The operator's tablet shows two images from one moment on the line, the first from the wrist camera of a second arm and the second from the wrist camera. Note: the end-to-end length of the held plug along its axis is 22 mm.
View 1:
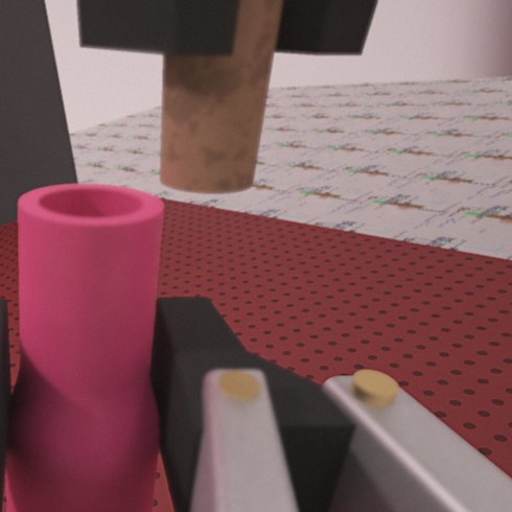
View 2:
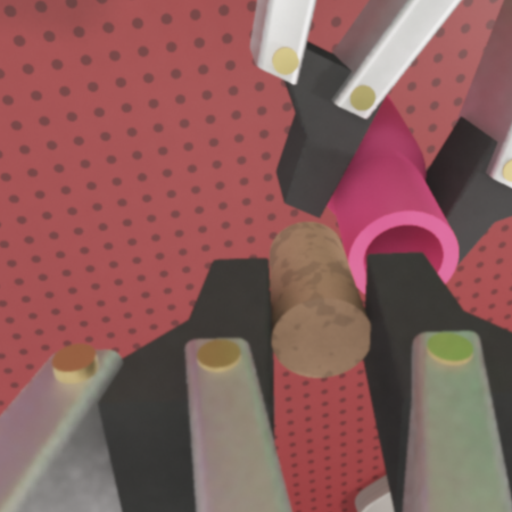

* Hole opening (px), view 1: [90, 202]
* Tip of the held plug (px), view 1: [205, 181]
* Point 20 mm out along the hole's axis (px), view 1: [97, 33]
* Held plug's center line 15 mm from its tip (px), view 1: [216, 64]
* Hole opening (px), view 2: [403, 259]
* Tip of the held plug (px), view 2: [306, 253]
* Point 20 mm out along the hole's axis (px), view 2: [431, 333]
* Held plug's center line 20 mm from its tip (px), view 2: [320, 328]
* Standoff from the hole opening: 1 mm
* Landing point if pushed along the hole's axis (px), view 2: [305, 249]
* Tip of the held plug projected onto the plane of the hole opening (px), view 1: [204, 191]
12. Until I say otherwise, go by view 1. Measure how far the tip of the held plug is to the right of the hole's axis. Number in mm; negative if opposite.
15
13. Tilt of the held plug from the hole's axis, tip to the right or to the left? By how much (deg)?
Right, 1.5°
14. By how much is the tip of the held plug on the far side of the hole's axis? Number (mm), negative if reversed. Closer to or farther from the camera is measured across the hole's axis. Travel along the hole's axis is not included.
8
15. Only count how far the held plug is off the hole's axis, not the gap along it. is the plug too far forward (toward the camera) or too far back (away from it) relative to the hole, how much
too far back, 8 mm
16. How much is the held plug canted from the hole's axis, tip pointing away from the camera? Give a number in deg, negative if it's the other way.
0.6
